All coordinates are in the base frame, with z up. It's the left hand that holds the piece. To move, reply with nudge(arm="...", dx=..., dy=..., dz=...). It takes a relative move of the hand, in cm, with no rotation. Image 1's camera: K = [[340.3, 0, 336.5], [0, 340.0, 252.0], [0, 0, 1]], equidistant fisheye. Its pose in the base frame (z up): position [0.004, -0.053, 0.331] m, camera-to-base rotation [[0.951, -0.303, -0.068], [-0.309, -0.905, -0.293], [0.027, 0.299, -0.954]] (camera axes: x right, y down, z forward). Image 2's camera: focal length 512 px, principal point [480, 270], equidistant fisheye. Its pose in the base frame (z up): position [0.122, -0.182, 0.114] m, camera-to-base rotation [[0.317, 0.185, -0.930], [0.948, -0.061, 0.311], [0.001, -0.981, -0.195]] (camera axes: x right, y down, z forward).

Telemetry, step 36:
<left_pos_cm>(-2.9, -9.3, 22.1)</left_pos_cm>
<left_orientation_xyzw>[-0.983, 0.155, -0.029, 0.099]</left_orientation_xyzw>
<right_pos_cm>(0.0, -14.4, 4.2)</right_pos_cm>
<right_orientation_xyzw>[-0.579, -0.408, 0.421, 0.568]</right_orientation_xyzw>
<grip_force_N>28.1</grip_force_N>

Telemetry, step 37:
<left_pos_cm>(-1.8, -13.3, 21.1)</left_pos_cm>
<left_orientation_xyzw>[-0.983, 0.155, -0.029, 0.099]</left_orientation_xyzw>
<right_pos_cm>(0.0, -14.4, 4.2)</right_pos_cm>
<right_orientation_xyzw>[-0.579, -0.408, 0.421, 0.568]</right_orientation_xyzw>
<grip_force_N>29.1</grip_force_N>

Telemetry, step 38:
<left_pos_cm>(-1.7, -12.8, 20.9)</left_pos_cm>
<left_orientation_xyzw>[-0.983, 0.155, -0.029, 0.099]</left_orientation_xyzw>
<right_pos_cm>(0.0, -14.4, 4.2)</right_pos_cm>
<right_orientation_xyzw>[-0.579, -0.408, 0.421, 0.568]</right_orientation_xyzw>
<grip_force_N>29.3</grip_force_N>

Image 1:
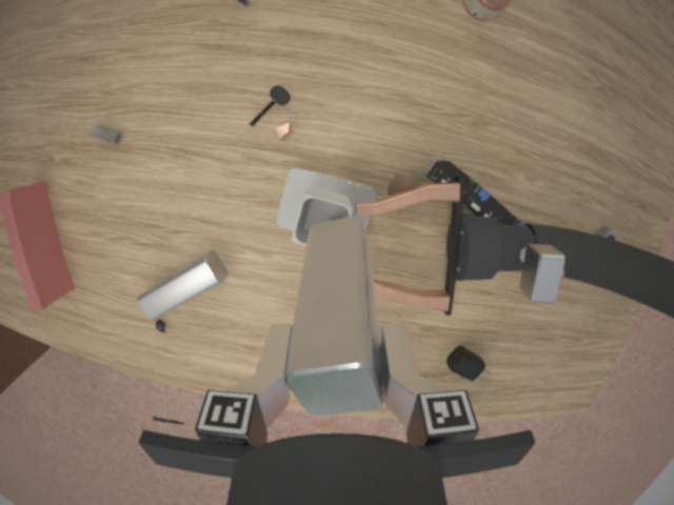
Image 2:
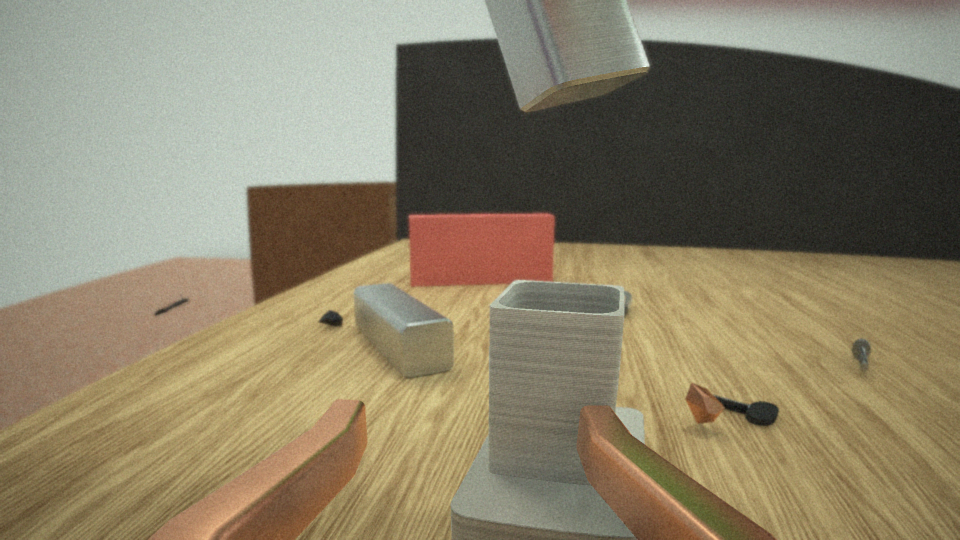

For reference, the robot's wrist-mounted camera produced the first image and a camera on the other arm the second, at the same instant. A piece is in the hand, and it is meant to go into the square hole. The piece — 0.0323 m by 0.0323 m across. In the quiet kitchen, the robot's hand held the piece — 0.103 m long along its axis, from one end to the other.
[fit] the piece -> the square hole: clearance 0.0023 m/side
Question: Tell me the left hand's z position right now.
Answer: 20.9
